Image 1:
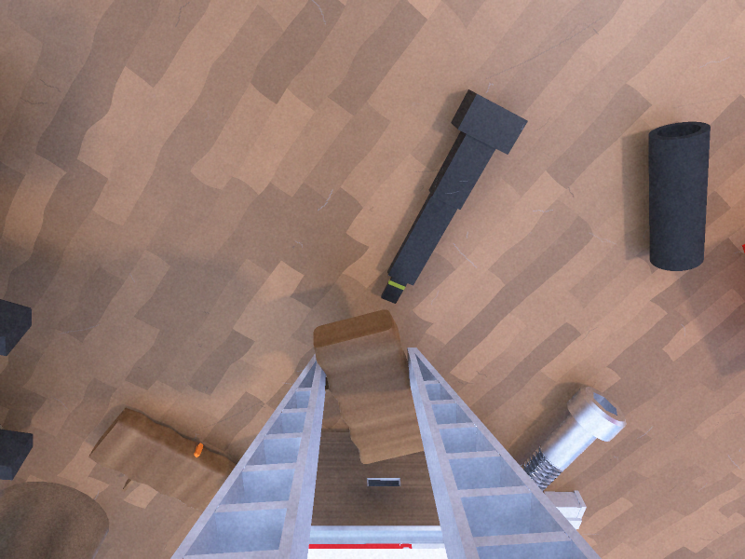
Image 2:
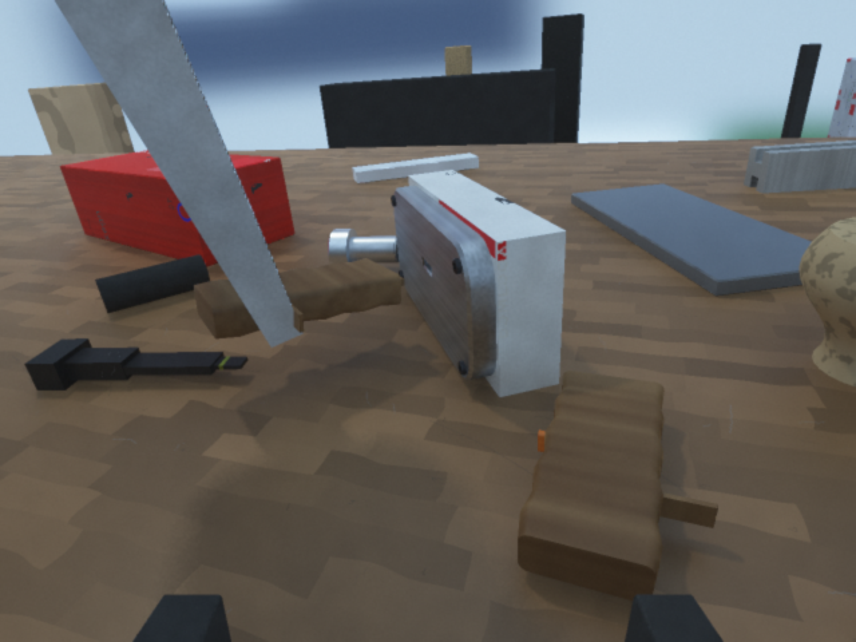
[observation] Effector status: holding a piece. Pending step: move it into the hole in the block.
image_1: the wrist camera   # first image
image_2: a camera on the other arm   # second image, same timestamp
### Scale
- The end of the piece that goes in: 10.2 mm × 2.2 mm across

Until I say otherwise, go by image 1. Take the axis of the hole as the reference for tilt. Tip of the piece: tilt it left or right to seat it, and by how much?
Left by 17°
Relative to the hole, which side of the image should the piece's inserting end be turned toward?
Left
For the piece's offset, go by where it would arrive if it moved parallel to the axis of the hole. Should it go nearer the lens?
Yes
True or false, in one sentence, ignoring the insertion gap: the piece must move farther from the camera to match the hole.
False, it must not move farther from the camera.
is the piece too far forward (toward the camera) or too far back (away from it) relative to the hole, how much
too far back, 4.3 mm
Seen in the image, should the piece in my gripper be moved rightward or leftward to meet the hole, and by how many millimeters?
Leftward, 3.5 mm
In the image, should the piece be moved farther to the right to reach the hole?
No
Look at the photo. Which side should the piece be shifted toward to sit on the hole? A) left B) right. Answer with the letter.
A
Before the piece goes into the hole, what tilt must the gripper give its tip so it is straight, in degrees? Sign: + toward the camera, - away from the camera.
+10°
